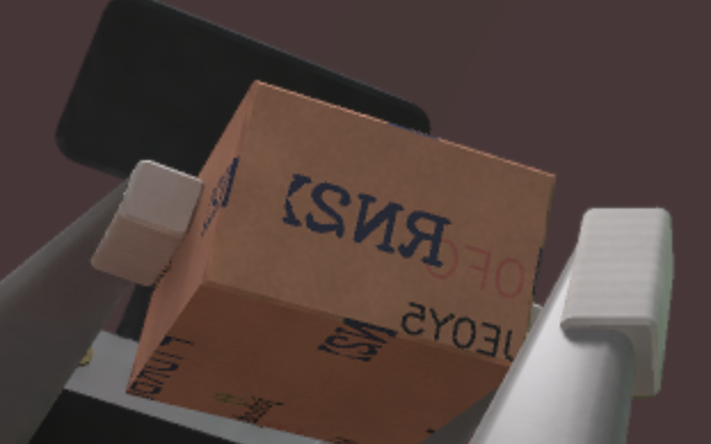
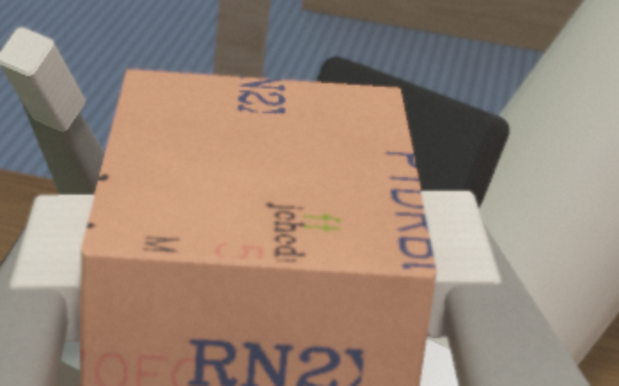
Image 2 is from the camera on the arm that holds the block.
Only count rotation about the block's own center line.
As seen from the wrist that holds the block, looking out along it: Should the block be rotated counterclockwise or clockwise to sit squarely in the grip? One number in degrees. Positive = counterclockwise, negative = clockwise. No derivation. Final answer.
4

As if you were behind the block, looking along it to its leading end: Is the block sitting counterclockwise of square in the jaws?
no

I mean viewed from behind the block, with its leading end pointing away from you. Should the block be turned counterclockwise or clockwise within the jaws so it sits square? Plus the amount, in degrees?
4° counterclockwise
